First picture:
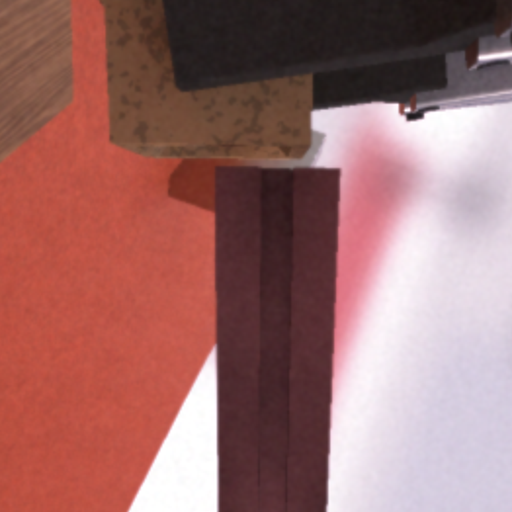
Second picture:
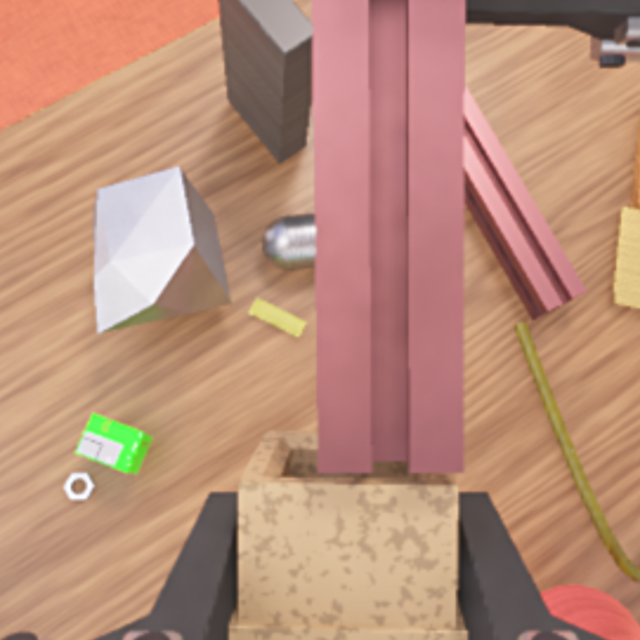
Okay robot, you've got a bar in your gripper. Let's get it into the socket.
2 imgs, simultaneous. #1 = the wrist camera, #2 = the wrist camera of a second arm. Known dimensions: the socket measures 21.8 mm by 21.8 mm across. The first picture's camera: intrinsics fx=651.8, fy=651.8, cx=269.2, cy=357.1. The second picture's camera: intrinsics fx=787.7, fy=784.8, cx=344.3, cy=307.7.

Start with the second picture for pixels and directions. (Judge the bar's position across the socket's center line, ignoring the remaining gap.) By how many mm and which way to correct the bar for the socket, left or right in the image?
6.0 mm left
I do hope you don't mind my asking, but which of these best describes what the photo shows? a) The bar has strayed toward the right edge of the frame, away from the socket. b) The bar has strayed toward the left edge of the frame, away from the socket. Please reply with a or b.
a
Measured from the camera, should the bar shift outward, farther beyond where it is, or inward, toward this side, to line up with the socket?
Outward
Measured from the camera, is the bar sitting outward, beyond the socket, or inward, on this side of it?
Inward
